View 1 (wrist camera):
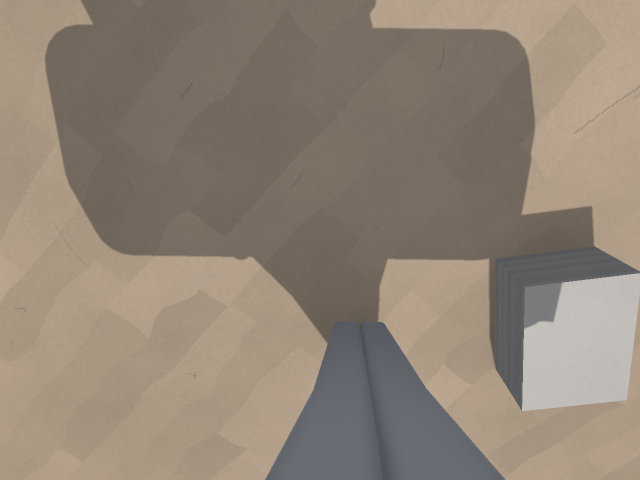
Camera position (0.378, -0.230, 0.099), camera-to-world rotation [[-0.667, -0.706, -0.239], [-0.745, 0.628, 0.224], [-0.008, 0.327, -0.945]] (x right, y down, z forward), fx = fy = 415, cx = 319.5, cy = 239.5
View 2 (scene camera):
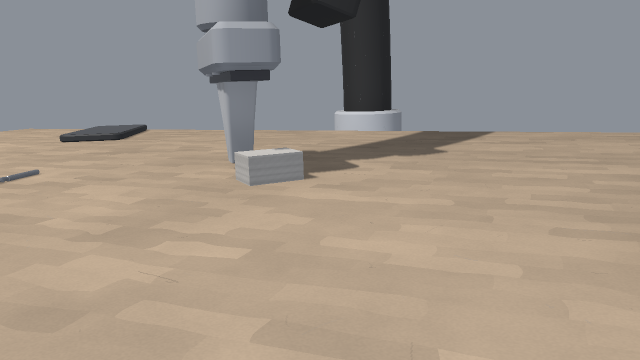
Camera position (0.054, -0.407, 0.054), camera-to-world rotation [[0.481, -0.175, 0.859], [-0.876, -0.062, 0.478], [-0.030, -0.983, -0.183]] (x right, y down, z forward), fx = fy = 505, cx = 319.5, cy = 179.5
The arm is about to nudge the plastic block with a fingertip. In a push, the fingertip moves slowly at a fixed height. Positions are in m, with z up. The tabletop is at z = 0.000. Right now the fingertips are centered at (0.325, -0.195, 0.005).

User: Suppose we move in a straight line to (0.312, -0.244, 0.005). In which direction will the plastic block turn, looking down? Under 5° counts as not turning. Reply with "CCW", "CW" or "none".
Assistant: CW

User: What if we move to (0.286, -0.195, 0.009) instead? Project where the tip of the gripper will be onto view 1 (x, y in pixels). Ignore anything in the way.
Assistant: (452, 446)

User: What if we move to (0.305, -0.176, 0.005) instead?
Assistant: (351, 431)

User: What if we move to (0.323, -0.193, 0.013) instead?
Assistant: (358, 374)

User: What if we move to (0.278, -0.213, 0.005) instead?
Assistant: (515, 416)
